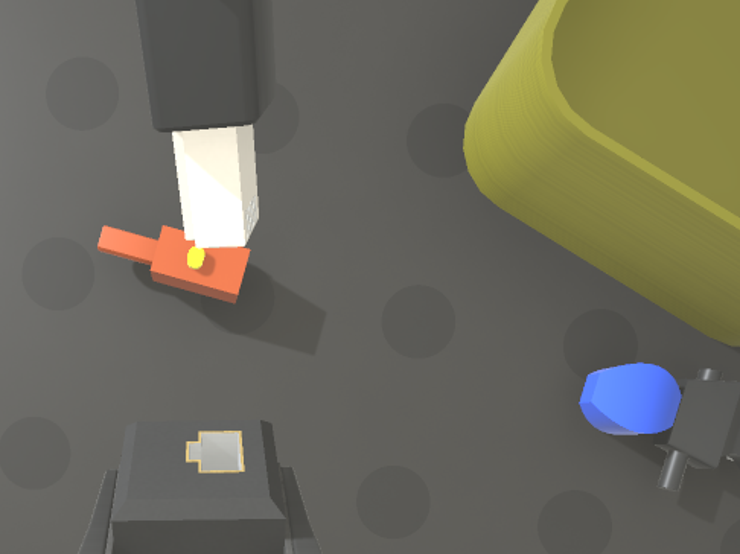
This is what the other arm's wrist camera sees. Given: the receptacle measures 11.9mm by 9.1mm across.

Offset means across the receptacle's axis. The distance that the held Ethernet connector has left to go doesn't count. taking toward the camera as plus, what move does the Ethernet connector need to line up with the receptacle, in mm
-8 mm

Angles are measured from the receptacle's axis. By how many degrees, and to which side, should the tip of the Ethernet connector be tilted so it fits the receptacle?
5° to the left

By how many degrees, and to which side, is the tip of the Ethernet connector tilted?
5° to the right

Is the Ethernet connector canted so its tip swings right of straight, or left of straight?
Right

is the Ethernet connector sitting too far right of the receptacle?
yes

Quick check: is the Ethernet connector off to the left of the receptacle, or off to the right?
It's off to the right.

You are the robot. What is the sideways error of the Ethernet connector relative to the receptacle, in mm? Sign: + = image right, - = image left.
+1 mm
